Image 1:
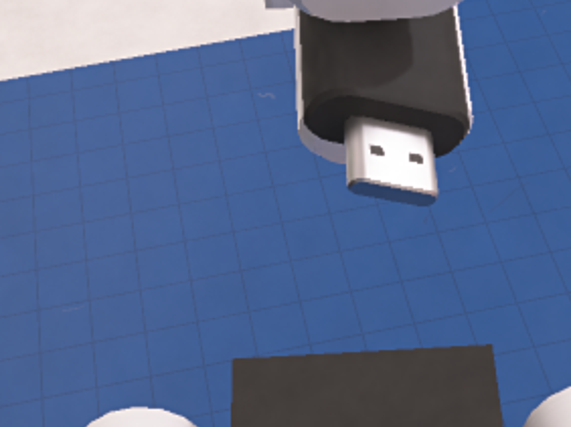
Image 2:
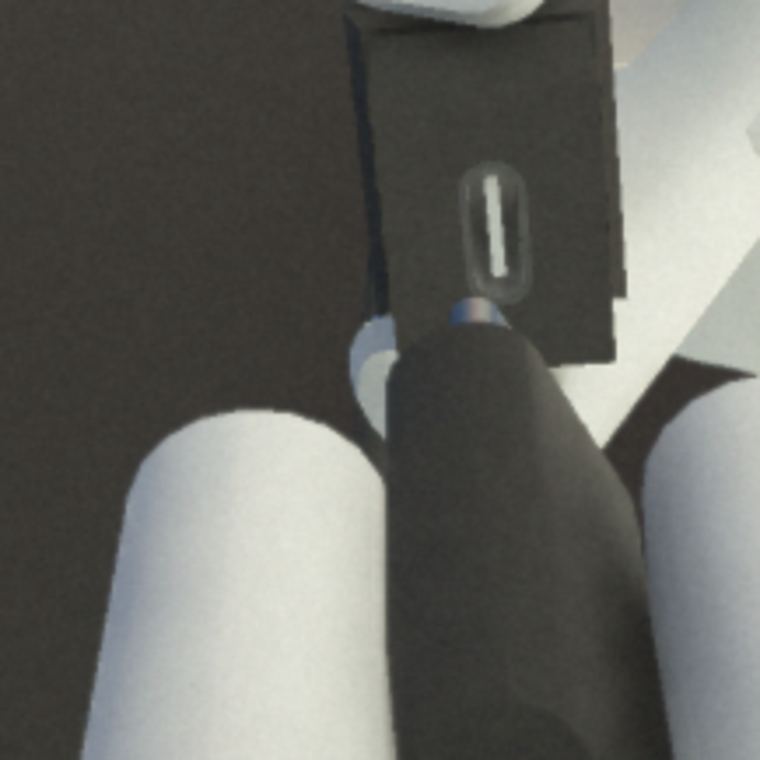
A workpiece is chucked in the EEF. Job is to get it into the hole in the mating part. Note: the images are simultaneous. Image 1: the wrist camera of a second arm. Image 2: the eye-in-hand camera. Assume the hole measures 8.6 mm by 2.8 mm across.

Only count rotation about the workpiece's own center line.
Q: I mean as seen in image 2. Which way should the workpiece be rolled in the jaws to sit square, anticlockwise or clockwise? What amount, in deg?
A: 24 degrees clockwise

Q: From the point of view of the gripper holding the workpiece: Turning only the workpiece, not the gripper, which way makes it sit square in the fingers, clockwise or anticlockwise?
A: clockwise

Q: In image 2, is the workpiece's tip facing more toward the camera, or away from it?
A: away
